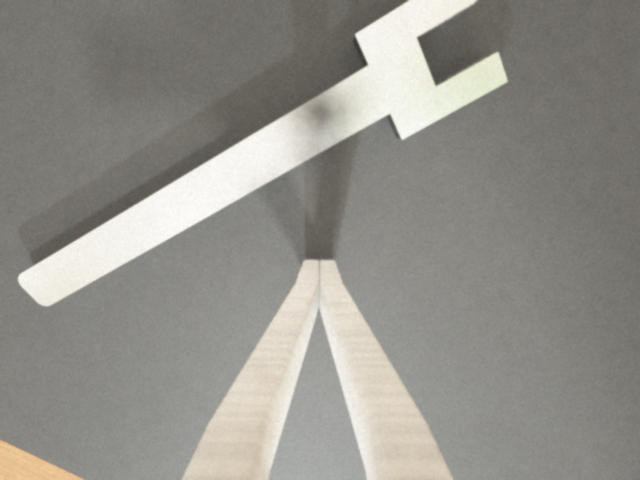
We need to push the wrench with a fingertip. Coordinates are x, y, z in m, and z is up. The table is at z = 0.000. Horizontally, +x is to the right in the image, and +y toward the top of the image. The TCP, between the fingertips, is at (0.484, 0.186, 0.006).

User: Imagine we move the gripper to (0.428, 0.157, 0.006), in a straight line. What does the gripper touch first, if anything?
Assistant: Nothing

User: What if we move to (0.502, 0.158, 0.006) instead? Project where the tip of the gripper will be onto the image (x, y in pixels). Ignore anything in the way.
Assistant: (358, 328)

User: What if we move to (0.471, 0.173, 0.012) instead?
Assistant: (288, 308)
